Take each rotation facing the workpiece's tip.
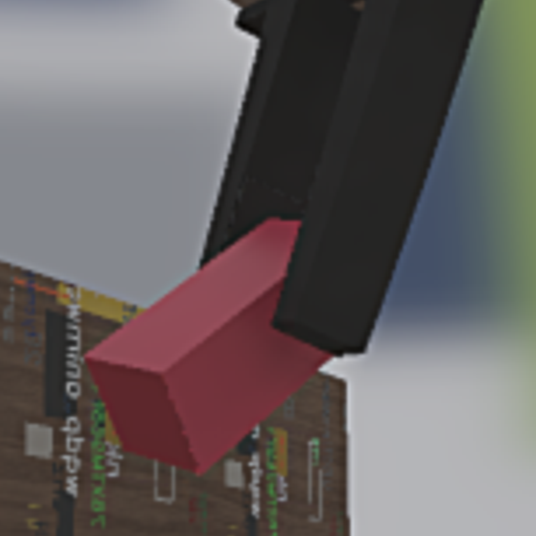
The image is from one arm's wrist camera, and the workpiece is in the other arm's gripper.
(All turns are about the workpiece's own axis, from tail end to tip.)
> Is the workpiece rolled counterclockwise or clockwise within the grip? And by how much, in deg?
Clockwise, 14°

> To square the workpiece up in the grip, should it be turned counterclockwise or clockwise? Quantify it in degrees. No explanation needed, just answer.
Counterclockwise, 14°
